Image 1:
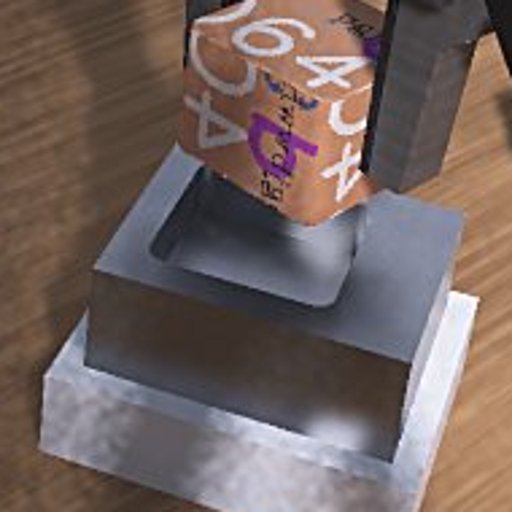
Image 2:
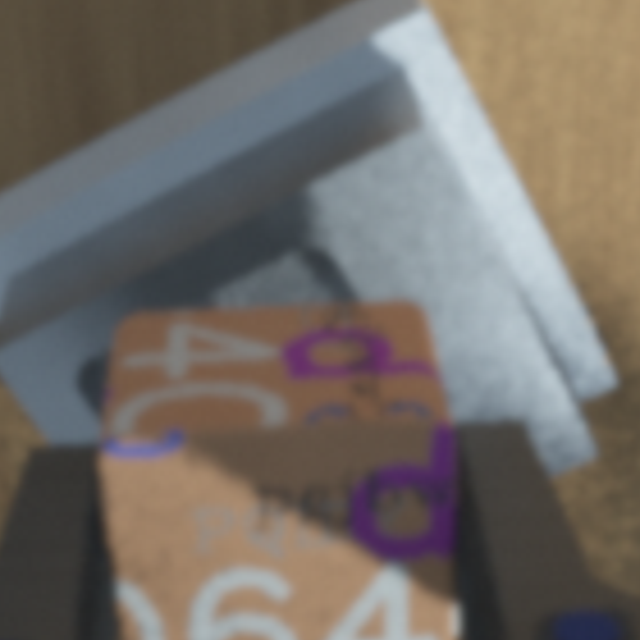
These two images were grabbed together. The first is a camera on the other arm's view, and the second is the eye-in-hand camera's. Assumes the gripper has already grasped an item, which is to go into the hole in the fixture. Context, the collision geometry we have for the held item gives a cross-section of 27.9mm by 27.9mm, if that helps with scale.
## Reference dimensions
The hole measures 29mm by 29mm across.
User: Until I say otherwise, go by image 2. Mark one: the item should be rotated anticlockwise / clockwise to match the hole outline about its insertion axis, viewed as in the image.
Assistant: anticlockwise
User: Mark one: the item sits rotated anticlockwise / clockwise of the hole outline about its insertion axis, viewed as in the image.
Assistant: clockwise
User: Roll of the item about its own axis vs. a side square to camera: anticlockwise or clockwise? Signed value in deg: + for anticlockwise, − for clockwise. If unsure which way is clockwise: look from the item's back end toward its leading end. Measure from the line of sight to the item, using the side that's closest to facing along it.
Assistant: 0.5
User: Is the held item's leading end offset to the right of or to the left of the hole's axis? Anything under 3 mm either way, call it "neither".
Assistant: neither
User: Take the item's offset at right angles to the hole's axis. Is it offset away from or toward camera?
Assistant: Toward
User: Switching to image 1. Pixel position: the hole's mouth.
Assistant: (263, 230)
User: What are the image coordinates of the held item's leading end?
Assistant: (300, 156)
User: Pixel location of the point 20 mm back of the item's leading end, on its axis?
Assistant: (317, 41)
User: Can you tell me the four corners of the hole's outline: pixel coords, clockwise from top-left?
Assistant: (203, 160), (376, 207), (330, 310), (143, 255)
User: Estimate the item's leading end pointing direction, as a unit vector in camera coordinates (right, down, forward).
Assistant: [-0.08, 0.89, 0.45]
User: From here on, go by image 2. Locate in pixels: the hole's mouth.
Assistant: (264, 418)
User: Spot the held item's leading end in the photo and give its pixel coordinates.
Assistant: (278, 440)
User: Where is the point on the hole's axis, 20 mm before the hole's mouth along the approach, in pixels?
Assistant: (268, 529)
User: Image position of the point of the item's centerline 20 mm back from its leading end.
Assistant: (283, 565)
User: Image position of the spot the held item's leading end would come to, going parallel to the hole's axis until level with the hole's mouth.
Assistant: (274, 376)
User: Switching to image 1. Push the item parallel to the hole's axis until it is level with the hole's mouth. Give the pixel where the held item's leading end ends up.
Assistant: (289, 223)
